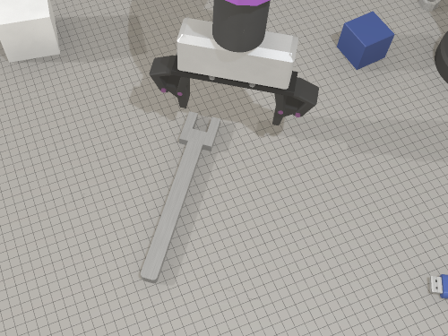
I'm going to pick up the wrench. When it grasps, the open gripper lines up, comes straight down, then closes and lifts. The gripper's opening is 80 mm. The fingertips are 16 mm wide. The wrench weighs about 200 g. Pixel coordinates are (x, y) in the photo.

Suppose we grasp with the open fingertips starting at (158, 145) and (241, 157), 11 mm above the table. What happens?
The fingers miss it, and close on air.
